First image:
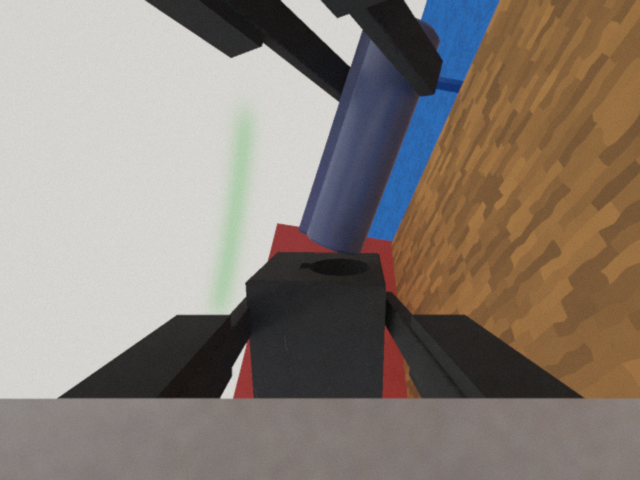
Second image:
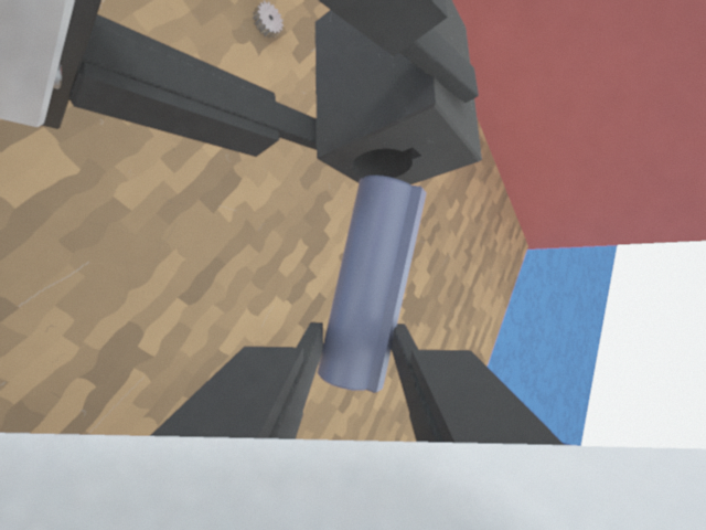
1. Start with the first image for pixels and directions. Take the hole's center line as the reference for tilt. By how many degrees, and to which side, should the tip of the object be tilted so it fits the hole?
19° to the right
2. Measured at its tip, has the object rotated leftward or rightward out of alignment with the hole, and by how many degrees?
Leftward, 19°
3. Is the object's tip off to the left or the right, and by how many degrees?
The left, 19°
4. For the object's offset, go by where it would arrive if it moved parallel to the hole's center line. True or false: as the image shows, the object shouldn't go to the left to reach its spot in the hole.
True
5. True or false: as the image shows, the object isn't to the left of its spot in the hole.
False
